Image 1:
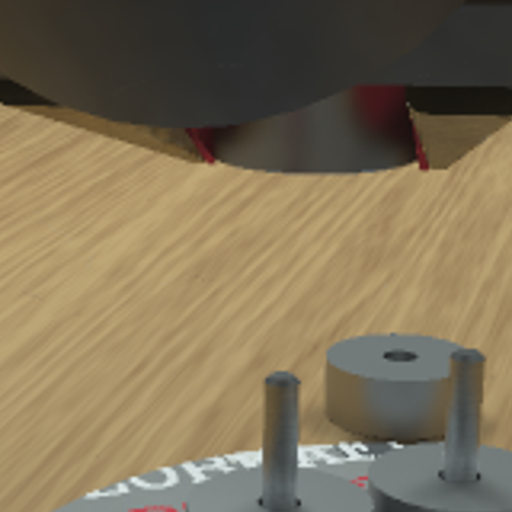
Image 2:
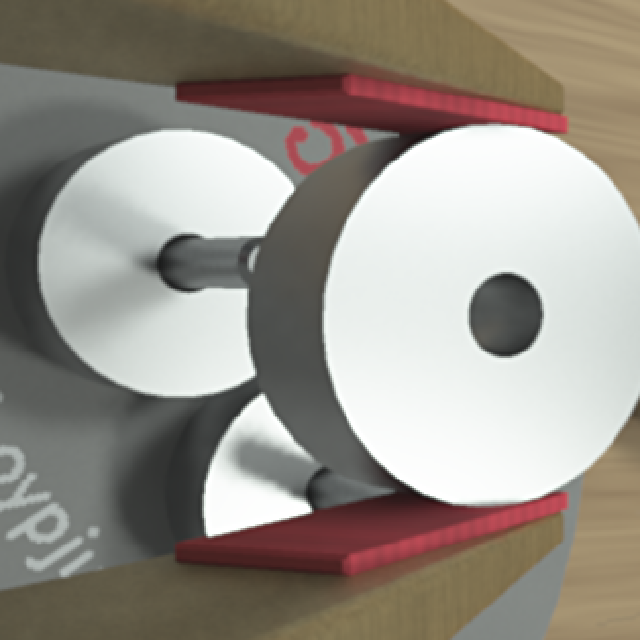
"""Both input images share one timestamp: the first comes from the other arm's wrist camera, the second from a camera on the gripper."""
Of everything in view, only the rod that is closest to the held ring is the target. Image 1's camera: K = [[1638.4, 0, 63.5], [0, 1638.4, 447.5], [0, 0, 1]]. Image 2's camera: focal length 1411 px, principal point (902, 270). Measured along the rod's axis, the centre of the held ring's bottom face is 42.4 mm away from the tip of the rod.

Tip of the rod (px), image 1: (282, 375)
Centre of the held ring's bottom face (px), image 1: (315, 156)
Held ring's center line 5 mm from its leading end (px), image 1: (316, 128)
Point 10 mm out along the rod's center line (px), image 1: (283, 325)
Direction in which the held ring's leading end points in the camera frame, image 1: [0.02, 0.94, 0.34]
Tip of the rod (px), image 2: (268, 262)
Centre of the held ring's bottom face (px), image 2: (422, 312)
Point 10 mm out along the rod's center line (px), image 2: (303, 262)
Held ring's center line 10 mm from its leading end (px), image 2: (475, 314)
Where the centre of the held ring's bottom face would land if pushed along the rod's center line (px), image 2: (254, 305)
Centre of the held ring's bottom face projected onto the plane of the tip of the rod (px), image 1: (308, 380)
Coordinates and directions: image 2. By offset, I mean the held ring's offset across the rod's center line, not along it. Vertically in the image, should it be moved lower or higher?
Higher
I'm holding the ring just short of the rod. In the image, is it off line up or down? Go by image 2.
down
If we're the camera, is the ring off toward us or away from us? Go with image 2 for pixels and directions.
toward us
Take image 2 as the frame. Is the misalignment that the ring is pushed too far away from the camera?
No
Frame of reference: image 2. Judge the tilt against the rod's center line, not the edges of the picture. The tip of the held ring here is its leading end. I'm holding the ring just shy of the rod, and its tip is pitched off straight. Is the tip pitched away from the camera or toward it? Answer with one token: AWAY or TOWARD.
TOWARD
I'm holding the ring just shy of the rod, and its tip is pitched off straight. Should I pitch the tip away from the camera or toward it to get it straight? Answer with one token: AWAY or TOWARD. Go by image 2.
AWAY
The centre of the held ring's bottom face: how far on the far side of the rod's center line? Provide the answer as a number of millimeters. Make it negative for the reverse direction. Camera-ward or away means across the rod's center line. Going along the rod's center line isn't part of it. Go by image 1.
-2.3
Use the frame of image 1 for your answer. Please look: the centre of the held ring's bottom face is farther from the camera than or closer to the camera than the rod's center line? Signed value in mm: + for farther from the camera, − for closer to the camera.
-2.3
